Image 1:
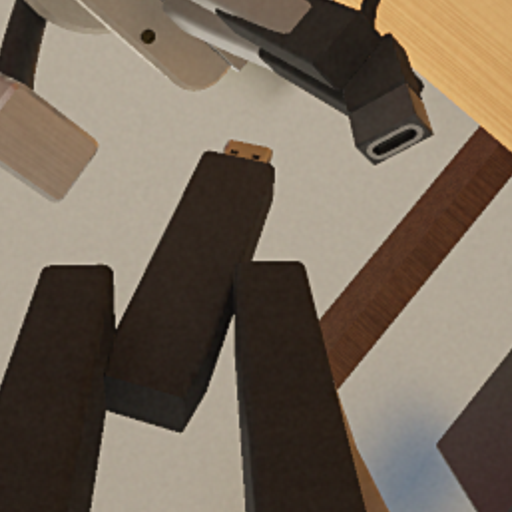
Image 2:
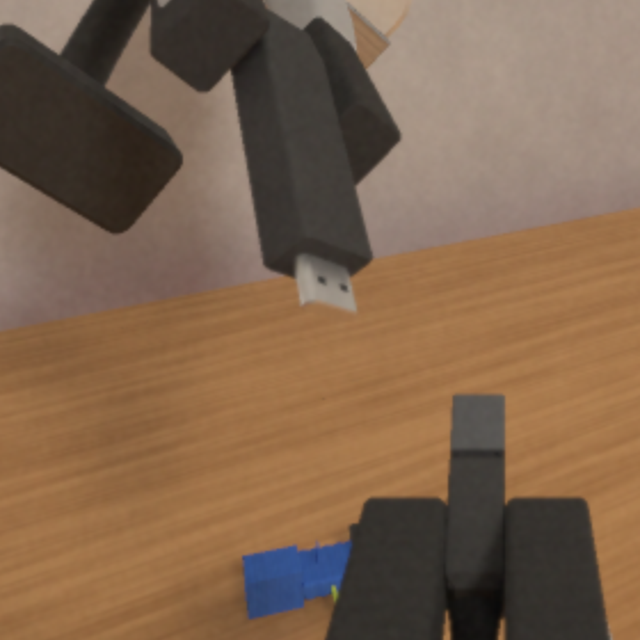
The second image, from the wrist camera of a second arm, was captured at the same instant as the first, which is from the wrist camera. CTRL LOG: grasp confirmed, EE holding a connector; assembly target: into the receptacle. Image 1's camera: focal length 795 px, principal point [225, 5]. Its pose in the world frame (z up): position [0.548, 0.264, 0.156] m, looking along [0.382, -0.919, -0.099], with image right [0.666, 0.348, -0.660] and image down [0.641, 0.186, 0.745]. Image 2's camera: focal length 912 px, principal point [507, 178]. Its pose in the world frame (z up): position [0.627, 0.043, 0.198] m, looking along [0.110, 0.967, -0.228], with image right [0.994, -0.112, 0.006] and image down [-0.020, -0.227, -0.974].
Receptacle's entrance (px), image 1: [394, 141]
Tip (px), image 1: [249, 148]
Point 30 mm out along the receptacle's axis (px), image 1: [437, 294]
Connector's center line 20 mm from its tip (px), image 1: [215, 231]
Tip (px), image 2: [330, 312]
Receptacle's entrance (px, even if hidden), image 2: [479, 419]
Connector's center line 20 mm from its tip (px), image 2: [303, 183]
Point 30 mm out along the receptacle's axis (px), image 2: [484, 249]
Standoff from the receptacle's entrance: 2.7 mm
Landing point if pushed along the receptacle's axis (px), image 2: [327, 331]
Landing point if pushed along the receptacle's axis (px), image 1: [248, 136]
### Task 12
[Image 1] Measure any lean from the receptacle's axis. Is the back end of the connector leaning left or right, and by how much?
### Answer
Left, 16.3°
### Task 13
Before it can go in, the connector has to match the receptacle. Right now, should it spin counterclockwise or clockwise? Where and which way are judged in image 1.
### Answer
counterclockwise
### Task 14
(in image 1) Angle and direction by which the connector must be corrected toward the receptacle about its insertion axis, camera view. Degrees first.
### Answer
39.0° counterclockwise
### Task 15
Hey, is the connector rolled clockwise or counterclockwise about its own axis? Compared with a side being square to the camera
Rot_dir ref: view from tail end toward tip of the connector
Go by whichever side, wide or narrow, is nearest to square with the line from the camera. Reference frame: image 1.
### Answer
Counterclockwise
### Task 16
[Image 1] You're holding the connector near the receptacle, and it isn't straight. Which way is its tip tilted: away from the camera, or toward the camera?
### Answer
away
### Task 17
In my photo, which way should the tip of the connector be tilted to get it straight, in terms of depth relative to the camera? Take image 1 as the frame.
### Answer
Toward the camera
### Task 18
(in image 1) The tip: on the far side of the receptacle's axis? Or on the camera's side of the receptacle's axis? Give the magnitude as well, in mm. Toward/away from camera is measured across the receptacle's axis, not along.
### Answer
7.0 mm to the camera's side
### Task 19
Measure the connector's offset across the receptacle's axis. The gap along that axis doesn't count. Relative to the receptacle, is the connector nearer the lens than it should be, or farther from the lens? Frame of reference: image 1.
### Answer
Nearer
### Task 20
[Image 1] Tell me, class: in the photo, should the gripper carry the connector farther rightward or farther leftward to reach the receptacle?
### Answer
It should carry it farther rightward.
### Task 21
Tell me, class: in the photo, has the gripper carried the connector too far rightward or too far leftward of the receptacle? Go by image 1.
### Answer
It has carried it too far leftward.
